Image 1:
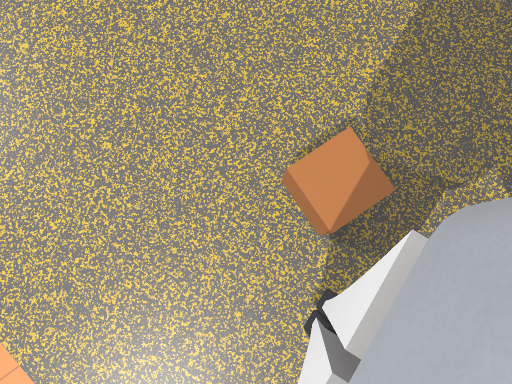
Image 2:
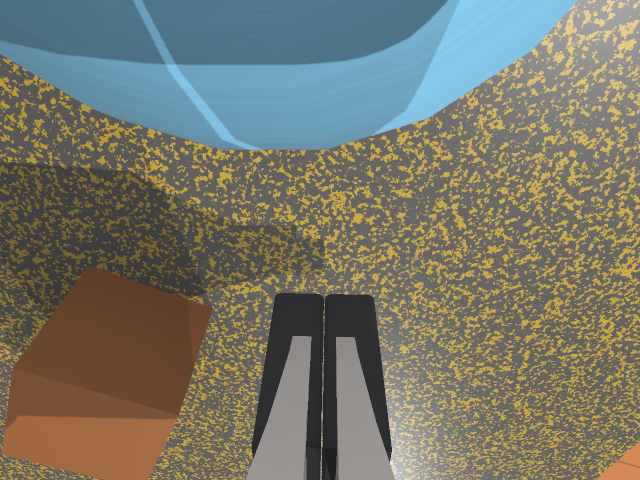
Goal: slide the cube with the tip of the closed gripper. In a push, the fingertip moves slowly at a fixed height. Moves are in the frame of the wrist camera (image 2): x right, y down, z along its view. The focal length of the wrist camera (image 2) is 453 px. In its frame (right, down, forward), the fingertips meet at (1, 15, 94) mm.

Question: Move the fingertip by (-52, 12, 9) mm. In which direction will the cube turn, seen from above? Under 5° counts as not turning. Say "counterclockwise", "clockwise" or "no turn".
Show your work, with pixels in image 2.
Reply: The push goes from (324, 312) to (95, 359).
In image 2, it goes mostly left.
The center of mass is at (115, 375). Projected to the push's height, it's at (110, 385).
The push's line passes above the center of mass.
Pushing left, above the center of mass, turns it counterclockwise.
Answer: counterclockwise

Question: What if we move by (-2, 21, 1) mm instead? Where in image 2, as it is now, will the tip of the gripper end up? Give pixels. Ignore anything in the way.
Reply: (315, 411)
